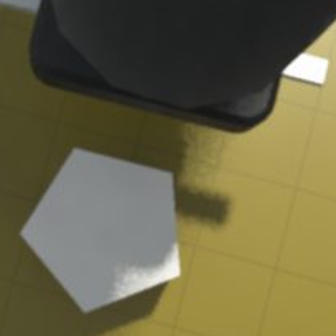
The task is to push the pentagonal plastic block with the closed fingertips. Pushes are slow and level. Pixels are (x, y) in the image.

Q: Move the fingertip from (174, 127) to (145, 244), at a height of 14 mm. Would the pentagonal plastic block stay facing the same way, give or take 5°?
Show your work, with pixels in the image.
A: In the image, it goes mostly down.
The center of mass is at (104, 229).
The push's line passes right of the center of mass.
Pushing down, right of the center of mass, turns it clockwise.
Answer: No.
